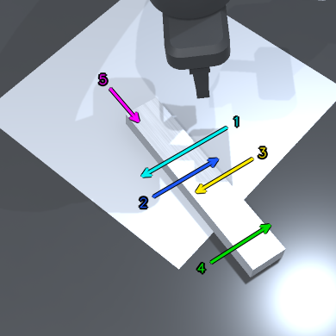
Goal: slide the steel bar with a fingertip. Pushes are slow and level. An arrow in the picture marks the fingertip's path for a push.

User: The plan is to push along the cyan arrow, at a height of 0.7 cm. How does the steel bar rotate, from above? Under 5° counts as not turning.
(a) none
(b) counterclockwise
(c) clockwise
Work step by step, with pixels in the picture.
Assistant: The push goes from (226, 127) to (143, 175).
In the picture, it goes mostly left.
The center of mass is at (200, 182).
The push's line passes above the center of mass.
Pushing left, above the center of mass, turns it counterclockwise.
Answer: b
